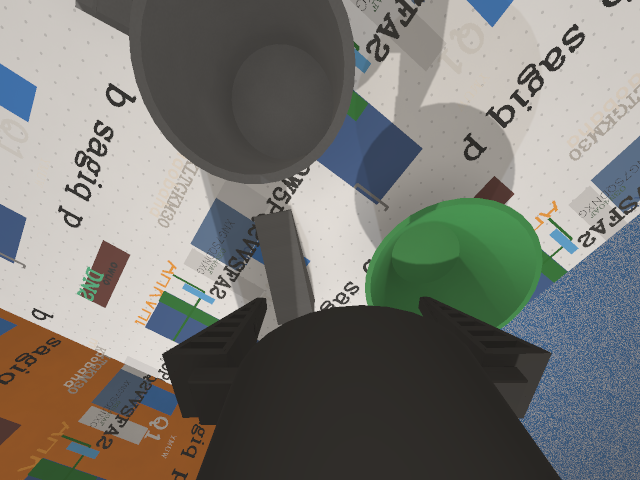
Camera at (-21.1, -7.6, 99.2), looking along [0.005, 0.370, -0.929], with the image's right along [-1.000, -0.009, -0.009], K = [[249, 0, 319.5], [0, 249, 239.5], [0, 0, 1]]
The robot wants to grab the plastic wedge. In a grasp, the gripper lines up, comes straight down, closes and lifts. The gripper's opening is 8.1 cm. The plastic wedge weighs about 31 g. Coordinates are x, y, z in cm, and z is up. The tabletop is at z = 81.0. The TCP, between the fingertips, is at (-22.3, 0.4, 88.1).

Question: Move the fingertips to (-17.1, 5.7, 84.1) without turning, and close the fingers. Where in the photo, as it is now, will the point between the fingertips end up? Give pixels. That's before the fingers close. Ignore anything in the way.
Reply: (267, 327)

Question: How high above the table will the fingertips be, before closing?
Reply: 3.1 cm

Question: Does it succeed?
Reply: No.

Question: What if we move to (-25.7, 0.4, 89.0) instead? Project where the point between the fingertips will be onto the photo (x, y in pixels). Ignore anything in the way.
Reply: (410, 313)

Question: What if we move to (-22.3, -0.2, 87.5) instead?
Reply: (342, 286)
